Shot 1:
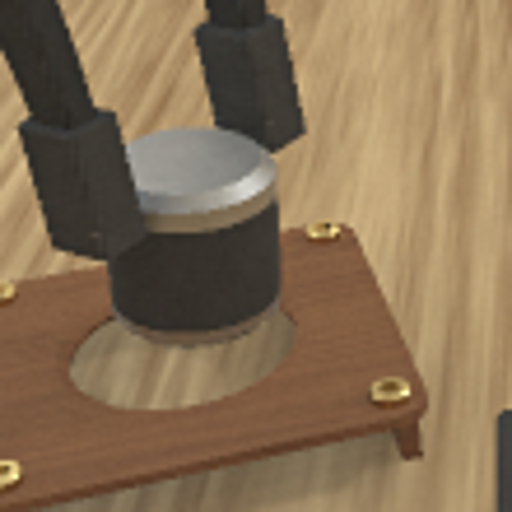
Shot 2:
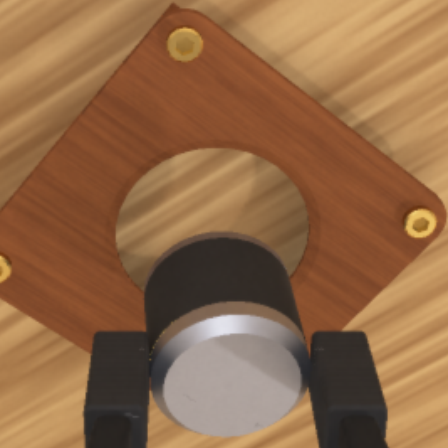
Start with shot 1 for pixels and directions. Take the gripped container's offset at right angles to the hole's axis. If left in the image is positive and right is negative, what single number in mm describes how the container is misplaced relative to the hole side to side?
-3.3 mm

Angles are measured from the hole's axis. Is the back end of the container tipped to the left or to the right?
right

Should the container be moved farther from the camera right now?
Yes

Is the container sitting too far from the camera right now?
No

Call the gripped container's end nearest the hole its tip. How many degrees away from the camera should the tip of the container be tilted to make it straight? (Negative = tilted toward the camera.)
-3°

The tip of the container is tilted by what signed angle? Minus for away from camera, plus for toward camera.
-3°
